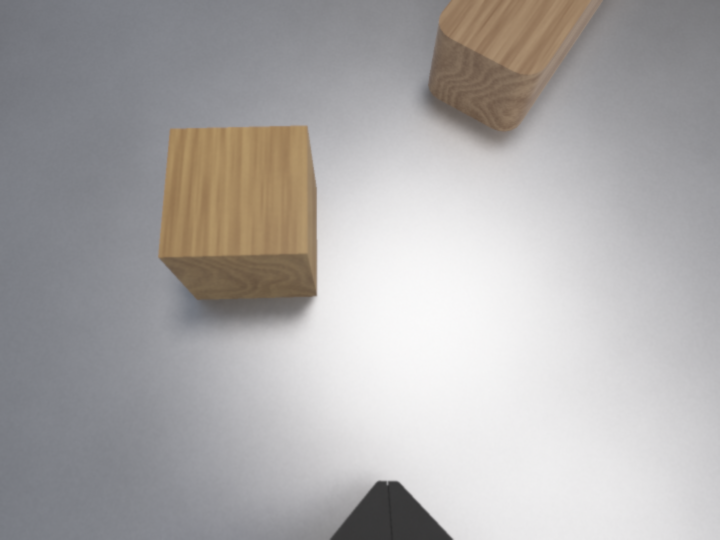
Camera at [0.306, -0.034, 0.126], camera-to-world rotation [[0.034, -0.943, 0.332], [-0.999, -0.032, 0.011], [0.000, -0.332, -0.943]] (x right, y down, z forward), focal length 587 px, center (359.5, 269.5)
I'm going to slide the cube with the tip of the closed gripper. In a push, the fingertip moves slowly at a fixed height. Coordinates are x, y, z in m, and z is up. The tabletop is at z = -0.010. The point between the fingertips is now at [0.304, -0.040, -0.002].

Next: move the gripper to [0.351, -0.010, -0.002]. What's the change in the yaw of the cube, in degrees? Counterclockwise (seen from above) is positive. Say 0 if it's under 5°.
0

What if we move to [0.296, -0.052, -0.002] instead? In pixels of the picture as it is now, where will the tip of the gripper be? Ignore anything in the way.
[445, 531]

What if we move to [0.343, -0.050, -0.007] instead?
[432, 311]

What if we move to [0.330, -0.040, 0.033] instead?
[399, 320]
